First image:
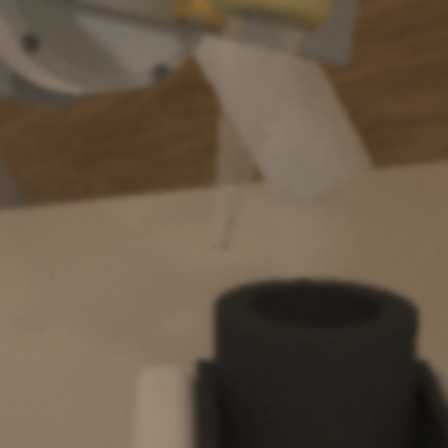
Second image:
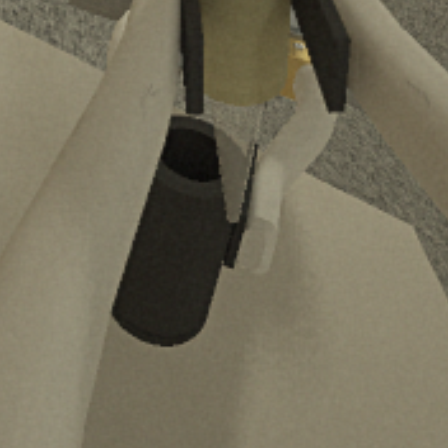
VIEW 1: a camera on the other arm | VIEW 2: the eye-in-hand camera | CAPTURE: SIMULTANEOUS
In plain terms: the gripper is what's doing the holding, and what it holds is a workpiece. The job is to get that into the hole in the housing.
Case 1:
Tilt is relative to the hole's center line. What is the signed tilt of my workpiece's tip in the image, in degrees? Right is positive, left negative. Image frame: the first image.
-10°
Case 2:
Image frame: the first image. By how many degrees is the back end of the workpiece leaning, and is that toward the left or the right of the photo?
10°, toward the right.
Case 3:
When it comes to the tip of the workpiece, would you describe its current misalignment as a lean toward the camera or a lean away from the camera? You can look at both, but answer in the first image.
Toward
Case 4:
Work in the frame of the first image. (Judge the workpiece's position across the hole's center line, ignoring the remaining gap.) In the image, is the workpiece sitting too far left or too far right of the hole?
Left
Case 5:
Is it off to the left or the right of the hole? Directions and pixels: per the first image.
left
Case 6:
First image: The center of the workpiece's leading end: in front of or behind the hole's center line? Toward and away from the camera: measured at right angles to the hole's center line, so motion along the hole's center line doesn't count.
behind
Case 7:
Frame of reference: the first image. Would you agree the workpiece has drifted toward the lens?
No
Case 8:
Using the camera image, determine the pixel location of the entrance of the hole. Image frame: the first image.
[315, 305]
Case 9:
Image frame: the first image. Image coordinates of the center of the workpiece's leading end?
[220, 247]
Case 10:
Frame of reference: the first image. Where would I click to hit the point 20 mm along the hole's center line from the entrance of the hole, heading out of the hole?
[318, 146]
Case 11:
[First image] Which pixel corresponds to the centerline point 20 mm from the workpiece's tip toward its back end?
[247, 108]
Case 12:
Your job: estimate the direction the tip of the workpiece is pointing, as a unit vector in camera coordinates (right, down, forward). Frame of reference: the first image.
[-0.19, 0.98, -0.01]
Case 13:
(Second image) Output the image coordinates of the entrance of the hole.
[192, 153]
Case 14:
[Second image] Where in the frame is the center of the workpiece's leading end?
[232, 218]
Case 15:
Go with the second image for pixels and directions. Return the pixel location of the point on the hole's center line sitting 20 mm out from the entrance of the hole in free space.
[214, 73]
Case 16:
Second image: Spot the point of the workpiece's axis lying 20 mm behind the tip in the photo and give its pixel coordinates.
[235, 133]
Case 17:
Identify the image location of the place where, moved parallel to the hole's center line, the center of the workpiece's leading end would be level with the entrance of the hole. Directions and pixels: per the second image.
[228, 231]
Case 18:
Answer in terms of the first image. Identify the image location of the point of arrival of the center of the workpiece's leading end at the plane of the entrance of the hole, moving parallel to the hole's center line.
[220, 268]
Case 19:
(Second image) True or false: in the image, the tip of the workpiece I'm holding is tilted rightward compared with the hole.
True
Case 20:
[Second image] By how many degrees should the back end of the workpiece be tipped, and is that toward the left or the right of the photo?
11°, toward the right.
